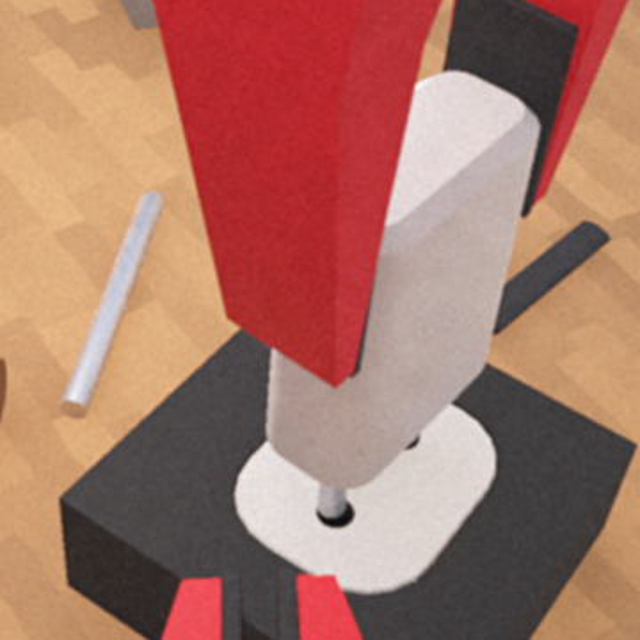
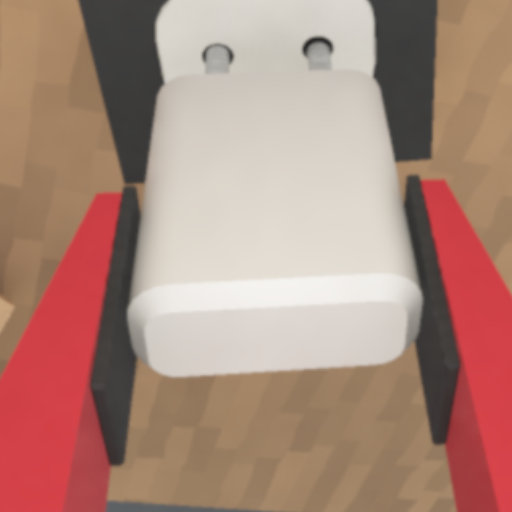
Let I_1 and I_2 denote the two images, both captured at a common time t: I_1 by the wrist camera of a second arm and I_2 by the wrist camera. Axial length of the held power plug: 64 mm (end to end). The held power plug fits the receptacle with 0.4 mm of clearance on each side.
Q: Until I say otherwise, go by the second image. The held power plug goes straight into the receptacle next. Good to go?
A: No. Turn the held power plug 3.4° counterclockwise, as seen from its tail end. Then guide it straight in.
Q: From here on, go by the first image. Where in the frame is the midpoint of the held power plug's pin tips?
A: (367, 470)
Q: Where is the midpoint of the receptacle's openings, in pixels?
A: (369, 473)
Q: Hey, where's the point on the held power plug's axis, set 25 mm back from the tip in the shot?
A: (384, 361)
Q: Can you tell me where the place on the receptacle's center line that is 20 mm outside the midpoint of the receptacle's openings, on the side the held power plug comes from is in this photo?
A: (384, 389)
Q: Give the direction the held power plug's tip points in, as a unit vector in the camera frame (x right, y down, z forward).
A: [-0.09, 0.70, 0.71]
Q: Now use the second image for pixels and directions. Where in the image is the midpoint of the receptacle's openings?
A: (268, 52)
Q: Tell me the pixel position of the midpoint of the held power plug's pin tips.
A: (268, 51)
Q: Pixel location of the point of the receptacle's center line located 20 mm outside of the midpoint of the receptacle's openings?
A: (269, 122)
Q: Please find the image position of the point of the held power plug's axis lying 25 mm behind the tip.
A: (271, 139)
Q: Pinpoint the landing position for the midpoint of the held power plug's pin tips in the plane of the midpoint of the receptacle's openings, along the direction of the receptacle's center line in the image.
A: (268, 51)
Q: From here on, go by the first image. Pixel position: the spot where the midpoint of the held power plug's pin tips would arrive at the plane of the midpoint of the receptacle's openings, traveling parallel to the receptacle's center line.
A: (367, 471)
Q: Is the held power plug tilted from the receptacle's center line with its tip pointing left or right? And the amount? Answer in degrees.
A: 0.8° right
